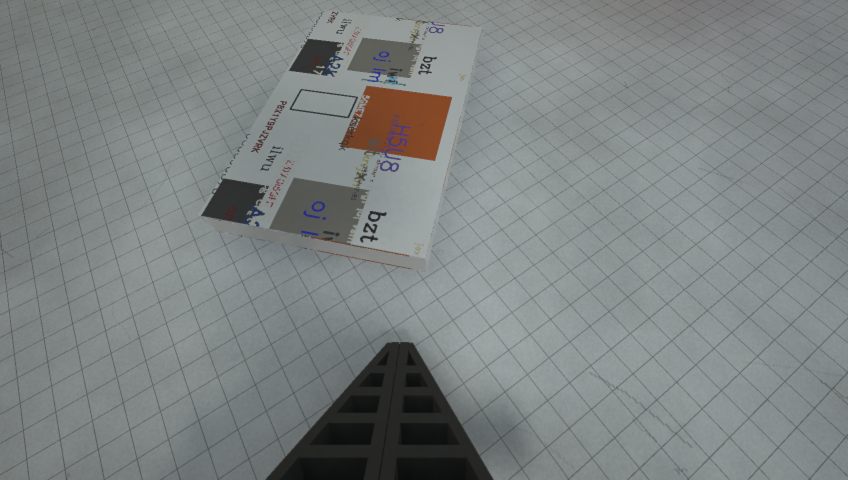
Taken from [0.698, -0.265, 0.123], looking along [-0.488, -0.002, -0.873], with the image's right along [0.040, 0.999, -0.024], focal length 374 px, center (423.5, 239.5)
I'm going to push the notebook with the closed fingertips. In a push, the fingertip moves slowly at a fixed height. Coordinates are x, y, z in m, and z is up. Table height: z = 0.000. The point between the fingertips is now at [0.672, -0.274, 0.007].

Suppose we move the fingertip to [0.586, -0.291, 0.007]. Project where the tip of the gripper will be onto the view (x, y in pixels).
[358, 144]

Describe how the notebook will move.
It slides along with almost no turn.
